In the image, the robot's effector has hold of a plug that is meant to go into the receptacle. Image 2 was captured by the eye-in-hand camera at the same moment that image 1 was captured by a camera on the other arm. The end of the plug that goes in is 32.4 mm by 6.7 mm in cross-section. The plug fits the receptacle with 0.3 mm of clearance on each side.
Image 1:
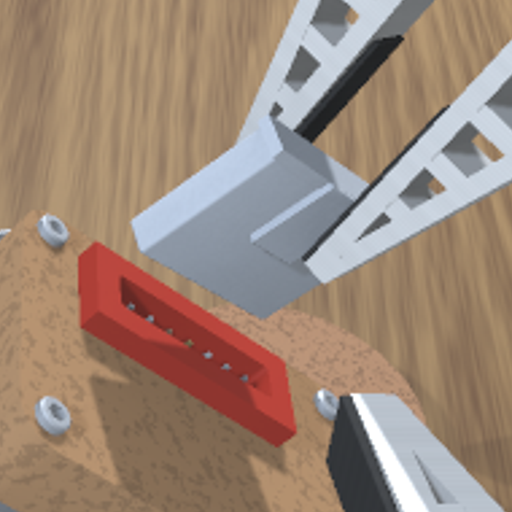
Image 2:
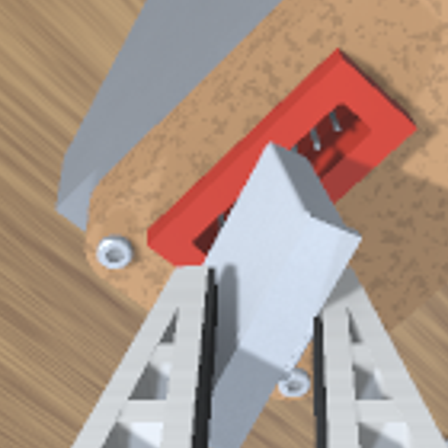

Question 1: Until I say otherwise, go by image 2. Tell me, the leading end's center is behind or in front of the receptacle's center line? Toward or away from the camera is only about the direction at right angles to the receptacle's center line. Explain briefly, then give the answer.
Image 2: leading end at (238, 242), receptacle at (280, 187)
Image 1: leading end at (198, 272), receptacle at (196, 337)
Let g be the gap along the axis, d the offset away from image 2's camera, and s the offset to the right in image 2
s ≈ -7.8 mm
In image 2 it looks 6.5 mm out along the axis: 0.5 g + 0.87 d + 0.04 s = 6.5
In image 1 it looks 6.7 mm out along the axis: 0.88 g - 0.47 d - 0.01 s = 6.7
Solving: g = 9.0 mm, d = 2.7 mm
=> Behind
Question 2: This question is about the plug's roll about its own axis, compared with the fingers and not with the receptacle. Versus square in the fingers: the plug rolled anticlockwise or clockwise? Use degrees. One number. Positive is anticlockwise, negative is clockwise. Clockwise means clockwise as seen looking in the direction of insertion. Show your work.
Across its leading end, its midline runs from (217, 234) to (257, 250)
Square in the fingers, that would run from (215, 244) to (260, 240)
So it's rolled about 28° clockwise
=> -28
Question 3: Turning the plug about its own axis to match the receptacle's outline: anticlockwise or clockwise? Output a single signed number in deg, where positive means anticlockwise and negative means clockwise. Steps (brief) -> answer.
Across its leading end, its midline runs from (217, 234) to (257, 250)
Matched to the receptacle, that would run from (221, 229) to (254, 255)
So it's rolled about 16° anticlockwise
=> -16
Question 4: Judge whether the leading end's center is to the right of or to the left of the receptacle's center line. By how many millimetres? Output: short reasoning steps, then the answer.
Leading end at (238, 242), receptacle at (280, 187)
Gap along the axis ≈ 9.0 mm
Pushed straight in, it lands at (233, 212)
Its miss has a component of 50.5 px to the left
Scale that way ≈ 6.46 px/mm
Offset = 50.5 / 6.46 = 7.8 mm
=> 7.8 mm left
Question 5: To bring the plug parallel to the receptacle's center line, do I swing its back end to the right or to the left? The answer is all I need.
Left
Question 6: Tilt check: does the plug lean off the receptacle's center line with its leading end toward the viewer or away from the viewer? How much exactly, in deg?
4° away
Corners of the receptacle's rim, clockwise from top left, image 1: (119, 274), (267, 367), (272, 399), (121, 304)
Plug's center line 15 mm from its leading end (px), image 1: (273, 221)
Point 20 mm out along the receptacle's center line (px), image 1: (286, 266)
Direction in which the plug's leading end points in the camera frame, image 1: [-0.67, 0.53, 0.51]
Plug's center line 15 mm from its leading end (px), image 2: (254, 292)
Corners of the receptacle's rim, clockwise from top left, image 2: (190, 243), (341, 101), (373, 130), (223, 268)
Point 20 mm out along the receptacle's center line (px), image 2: (296, 258)
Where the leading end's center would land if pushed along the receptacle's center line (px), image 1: (159, 304)
